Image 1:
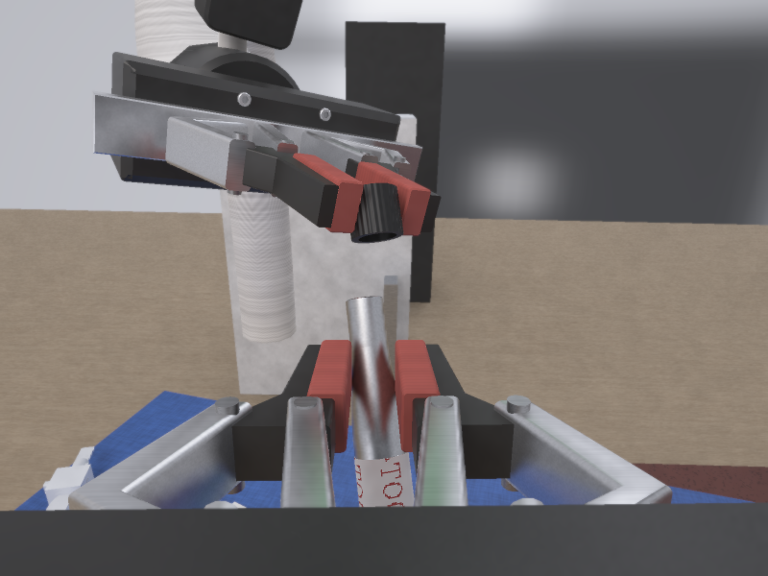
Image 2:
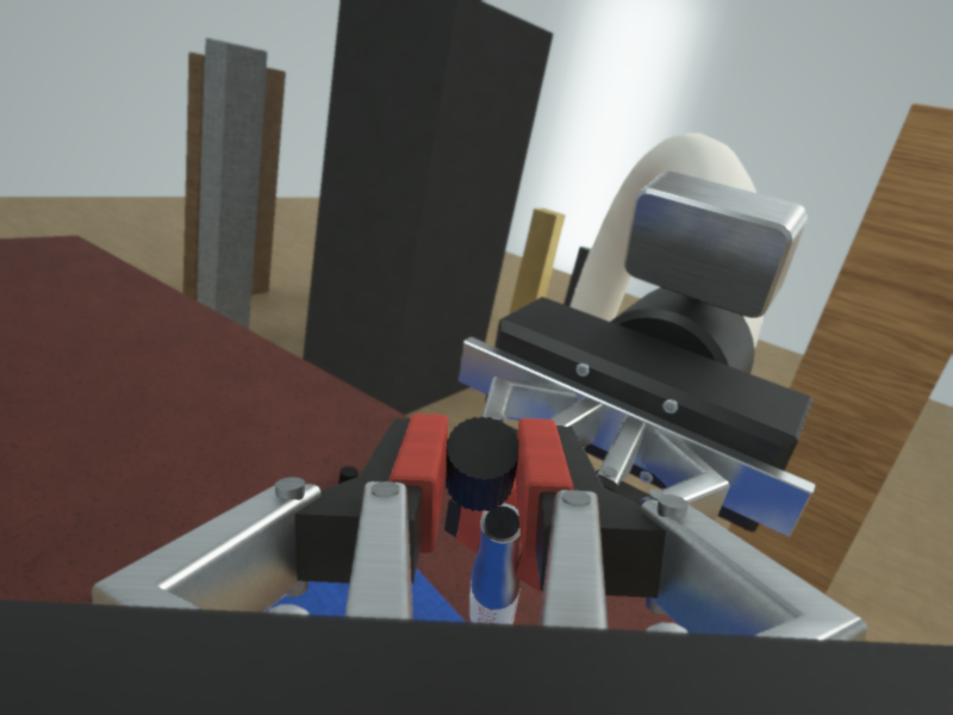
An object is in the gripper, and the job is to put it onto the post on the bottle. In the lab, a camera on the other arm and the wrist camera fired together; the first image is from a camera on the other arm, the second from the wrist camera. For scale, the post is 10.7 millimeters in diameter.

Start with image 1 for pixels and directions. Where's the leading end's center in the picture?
[377, 237]

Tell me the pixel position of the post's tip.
[363, 299]

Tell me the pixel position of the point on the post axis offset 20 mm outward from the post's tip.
[356, 230]

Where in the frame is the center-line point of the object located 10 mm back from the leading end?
[373, 204]

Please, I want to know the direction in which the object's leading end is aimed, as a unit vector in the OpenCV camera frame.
[0.14, 0.99, -0.09]

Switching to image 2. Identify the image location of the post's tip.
[502, 522]

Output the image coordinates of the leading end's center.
[479, 480]

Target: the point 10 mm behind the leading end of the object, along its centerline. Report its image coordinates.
[482, 456]

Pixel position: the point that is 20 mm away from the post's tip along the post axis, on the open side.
[506, 482]

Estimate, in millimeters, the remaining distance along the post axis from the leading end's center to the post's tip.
17.8 mm

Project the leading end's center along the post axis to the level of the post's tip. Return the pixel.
[477, 515]

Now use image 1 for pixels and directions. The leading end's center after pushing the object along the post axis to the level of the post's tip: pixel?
[384, 297]

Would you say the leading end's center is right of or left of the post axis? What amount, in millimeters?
Right, 5.9 mm

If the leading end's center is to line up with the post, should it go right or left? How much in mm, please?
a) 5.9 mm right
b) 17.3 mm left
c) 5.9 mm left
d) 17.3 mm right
c

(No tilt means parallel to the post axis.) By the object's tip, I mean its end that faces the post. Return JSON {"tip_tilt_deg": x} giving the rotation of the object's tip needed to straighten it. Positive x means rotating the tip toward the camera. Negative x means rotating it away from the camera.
{"tip_tilt_deg": 2}

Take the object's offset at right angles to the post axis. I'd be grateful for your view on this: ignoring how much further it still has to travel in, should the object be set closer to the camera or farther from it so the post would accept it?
closer
